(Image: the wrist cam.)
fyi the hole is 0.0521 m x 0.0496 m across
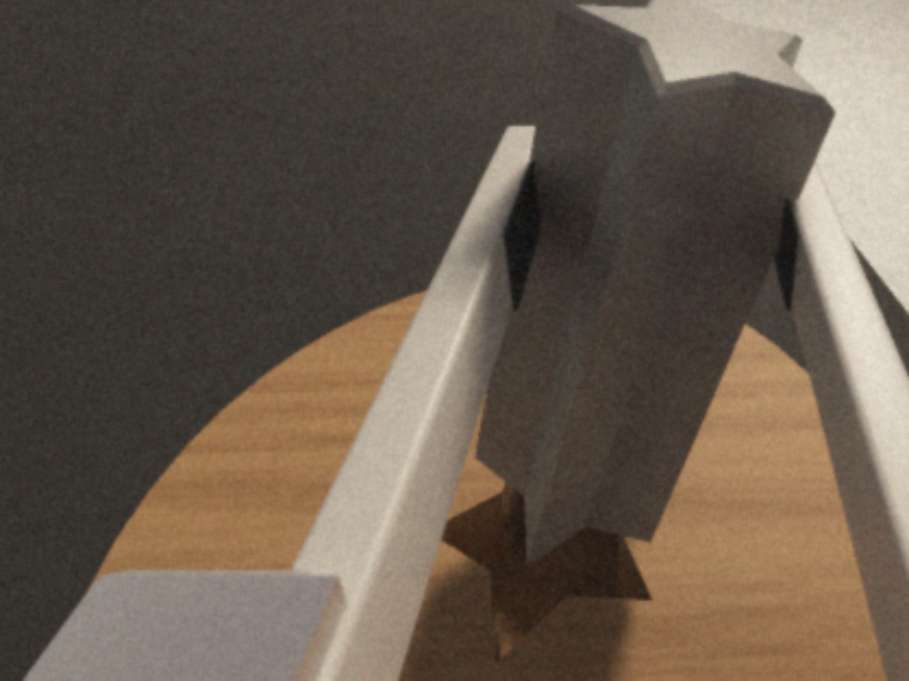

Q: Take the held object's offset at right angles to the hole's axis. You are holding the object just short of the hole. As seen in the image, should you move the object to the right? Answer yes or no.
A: No
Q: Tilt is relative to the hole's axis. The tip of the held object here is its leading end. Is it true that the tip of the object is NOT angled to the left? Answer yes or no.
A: no
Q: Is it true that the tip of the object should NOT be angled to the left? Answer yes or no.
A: yes
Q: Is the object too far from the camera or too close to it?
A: Too far from the camera, by 5.1 mm.
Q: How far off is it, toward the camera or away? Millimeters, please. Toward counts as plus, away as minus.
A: -5.1 mm
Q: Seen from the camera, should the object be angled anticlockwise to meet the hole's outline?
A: Yes
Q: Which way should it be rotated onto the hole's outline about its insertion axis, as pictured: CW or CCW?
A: CCW
